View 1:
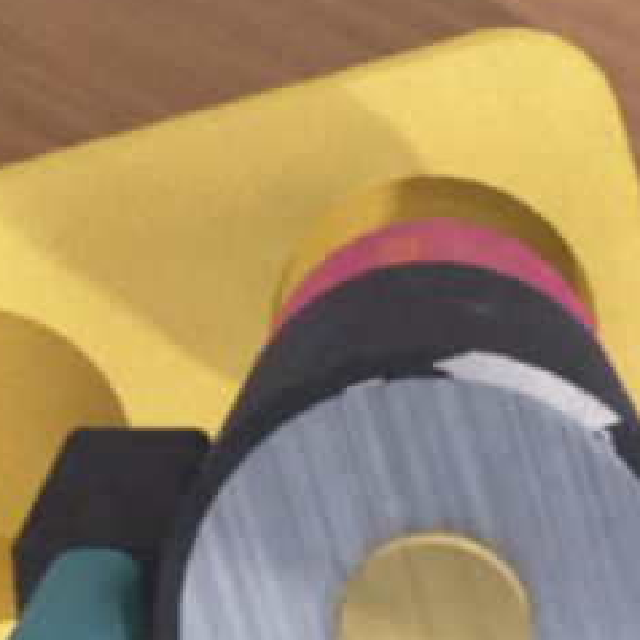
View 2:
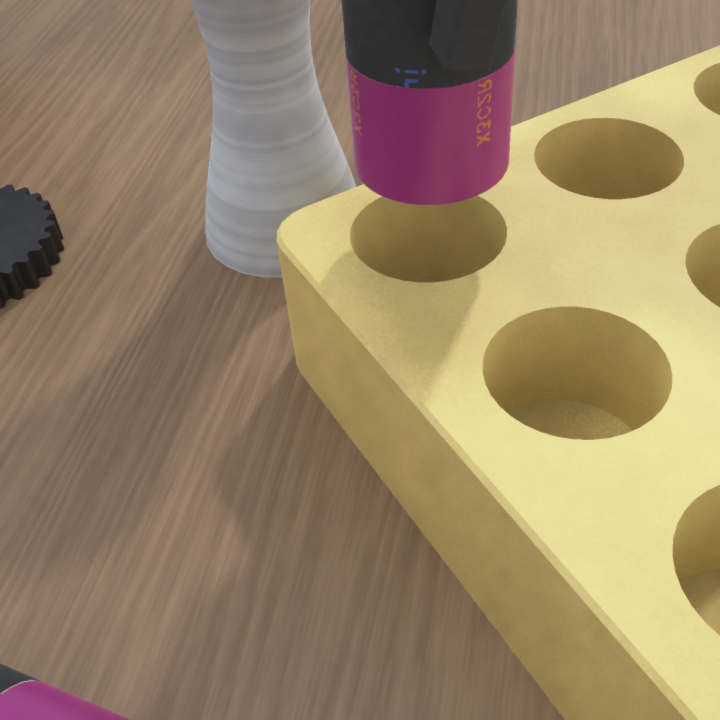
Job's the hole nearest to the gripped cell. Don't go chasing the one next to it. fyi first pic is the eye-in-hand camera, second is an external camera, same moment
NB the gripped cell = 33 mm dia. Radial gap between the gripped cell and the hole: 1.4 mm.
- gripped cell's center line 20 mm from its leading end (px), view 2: (430, 75)
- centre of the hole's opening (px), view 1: (433, 338)
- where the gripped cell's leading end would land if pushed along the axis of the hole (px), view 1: (434, 348)
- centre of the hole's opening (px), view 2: (427, 231)
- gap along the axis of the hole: 18.5 mm
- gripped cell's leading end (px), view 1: (432, 387)
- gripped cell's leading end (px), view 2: (431, 161)
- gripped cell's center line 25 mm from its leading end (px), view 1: (432, 457)
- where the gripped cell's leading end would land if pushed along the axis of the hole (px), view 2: (432, 230)
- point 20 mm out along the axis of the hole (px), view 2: (426, 156)
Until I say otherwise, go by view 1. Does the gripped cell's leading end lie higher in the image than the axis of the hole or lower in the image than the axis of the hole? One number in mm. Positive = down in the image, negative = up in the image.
1.1
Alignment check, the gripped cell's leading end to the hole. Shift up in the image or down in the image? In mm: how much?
1.1 mm up
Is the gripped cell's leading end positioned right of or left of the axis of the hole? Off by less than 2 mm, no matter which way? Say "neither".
neither
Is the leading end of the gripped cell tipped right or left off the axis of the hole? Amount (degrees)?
0°
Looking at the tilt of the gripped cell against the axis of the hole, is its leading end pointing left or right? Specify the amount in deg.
0°
